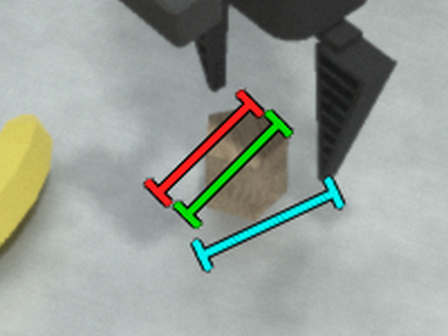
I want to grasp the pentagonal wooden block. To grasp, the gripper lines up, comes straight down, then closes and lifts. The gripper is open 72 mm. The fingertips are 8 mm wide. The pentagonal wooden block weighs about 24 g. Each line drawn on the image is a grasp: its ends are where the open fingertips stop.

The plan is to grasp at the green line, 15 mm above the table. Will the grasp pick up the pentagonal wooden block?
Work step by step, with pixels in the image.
Open fingertips: [187, 214] and [278, 123]
Way in: clear.
The fingers overlap it by 23 mm from their tips.
Width at the pads: 39 mm
Once gripped, the pads press on it about 10° from head-on.
Weight: about 24 g
Center of mass: [243, 162], 4 mm horizontally from the middle of where it's gripped
The pads can hold that.
Answer: Yes
